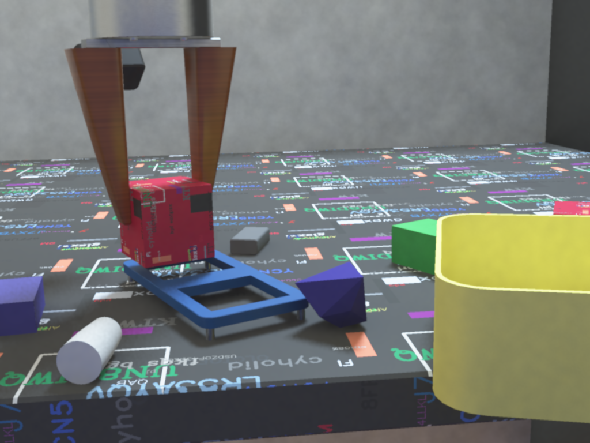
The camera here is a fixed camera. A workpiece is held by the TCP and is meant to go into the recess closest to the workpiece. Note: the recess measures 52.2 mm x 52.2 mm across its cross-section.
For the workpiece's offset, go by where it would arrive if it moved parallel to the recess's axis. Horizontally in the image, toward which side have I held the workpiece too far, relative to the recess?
The left.

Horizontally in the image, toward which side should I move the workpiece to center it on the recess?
The right.
